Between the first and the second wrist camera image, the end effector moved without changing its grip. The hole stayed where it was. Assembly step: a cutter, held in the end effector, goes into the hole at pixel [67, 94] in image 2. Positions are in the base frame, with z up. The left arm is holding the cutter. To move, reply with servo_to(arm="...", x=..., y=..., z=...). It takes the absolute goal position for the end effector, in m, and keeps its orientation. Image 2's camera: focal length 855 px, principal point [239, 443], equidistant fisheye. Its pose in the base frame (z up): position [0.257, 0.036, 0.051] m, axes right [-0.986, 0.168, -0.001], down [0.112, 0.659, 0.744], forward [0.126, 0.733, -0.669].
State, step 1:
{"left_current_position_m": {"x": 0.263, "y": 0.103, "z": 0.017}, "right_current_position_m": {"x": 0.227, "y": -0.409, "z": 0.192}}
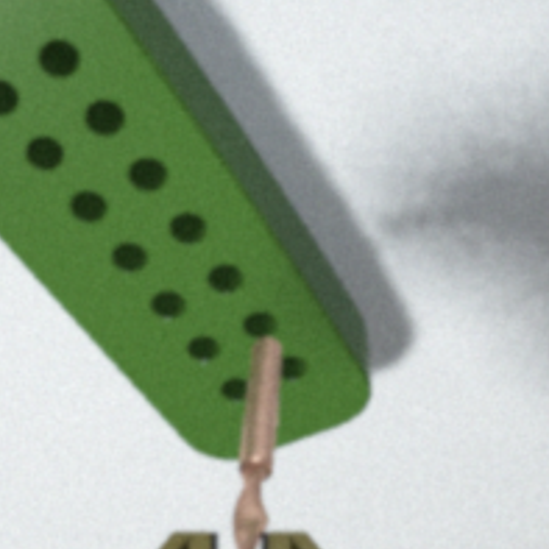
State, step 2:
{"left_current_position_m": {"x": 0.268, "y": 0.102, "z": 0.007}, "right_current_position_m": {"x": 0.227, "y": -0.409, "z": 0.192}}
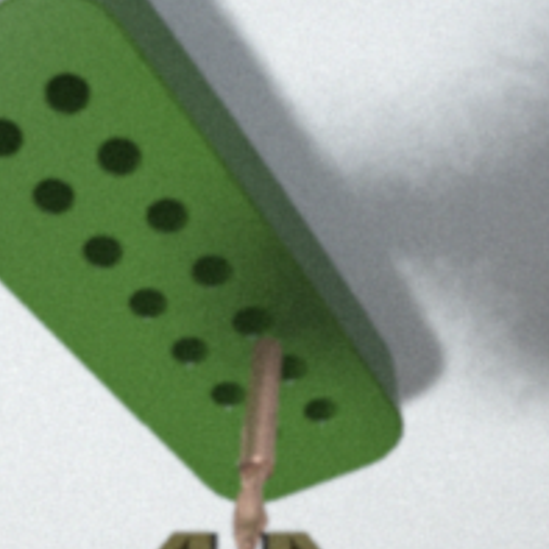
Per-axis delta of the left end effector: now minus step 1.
{"x": 0.005, "y": -0.001, "z": -0.010}
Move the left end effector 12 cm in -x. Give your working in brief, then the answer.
Now at {"x": 0.268, "y": 0.102, "z": 0.007}
Move by {"x": -0.120, "y": 0.000, "z": 0.000}
x: 0.268 - 0.120 = 0.148
y: 0.102 + 0.000 = 0.102
z: 0.007 + 0.000 = 0.007
Final answer: servo_to(arm="left", x=0.148, y=0.102, z=0.007)
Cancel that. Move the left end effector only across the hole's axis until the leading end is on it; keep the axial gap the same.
servo_to(arm="left", x=0.284, y=0.066, z=0.007)
